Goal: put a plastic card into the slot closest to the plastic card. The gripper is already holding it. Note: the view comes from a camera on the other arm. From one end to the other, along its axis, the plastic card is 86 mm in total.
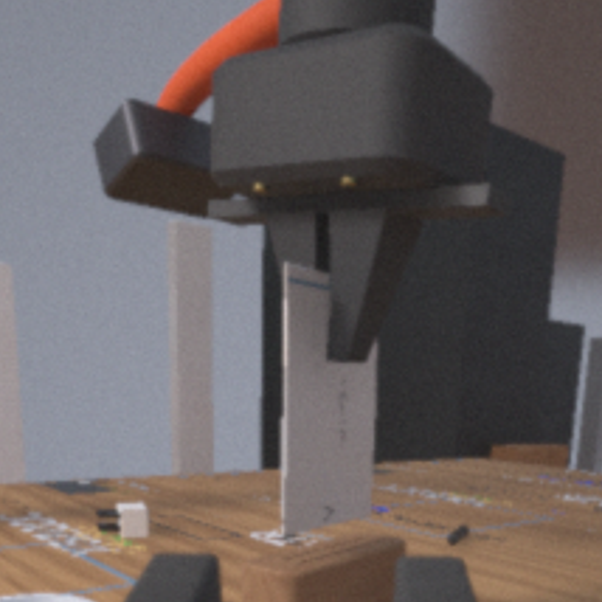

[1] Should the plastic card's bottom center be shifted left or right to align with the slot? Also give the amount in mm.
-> Left, 0.2 mm

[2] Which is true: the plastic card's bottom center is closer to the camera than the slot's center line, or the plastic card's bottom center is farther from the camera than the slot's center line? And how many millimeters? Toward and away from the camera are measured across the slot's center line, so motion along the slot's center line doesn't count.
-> Hard to tell from this view: probably between 11.0 mm closer and 9.0 mm farther. A closer look or another angle would help.

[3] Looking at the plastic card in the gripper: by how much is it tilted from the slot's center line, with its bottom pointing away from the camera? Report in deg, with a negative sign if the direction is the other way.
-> 0
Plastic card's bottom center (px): (329, 525)
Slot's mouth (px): (328, 547)
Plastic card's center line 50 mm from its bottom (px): (333, 385)
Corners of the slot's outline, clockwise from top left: (281, 559), (365, 536), (369, 537), (284, 559)
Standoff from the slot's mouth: 8.3 mm
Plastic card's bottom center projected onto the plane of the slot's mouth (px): (329, 547)
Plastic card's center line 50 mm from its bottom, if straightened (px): (334, 385)
